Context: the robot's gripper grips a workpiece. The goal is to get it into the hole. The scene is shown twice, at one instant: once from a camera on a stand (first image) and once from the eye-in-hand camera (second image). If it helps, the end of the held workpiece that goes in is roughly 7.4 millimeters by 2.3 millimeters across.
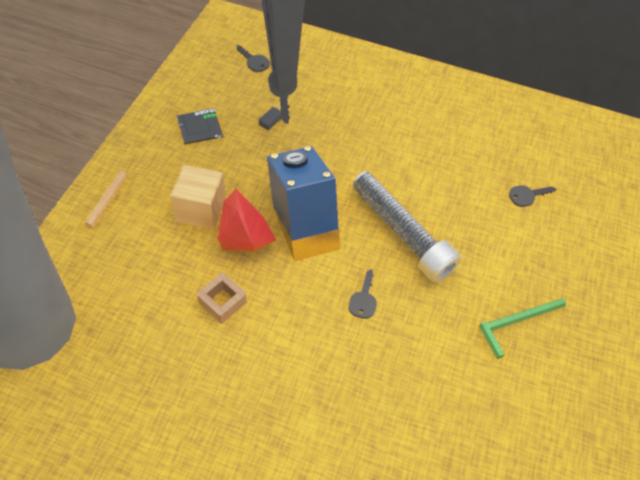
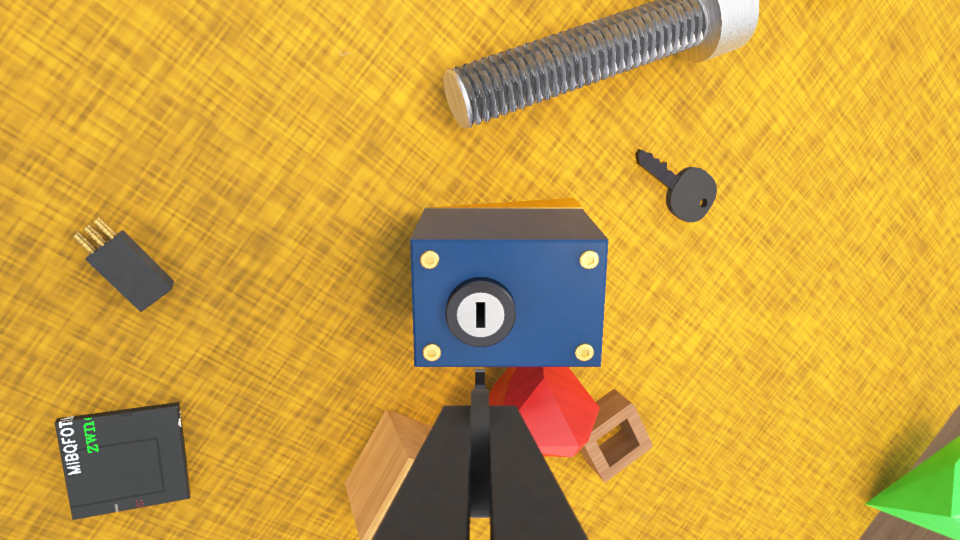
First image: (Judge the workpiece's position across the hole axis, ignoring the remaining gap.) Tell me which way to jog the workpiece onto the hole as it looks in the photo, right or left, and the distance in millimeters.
Right, 3.3 millimeters
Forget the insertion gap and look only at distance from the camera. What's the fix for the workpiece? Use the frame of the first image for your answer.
Move it away from the camera.
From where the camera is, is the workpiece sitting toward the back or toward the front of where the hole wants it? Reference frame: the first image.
front
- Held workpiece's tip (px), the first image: (287, 123)
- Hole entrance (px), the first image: (294, 157)
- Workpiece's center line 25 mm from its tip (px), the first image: (284, 92)
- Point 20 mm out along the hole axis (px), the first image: (292, 134)
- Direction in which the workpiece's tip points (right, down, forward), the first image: [0.06, 0.80, 0.60]
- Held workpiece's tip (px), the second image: (479, 373)
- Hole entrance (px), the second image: (480, 315)
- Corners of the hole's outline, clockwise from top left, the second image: (475, 301), (485, 301), (485, 328), (475, 328)
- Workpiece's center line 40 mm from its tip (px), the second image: (479, 472)
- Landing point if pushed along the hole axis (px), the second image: (479, 326)
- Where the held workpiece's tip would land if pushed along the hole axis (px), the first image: (290, 157)
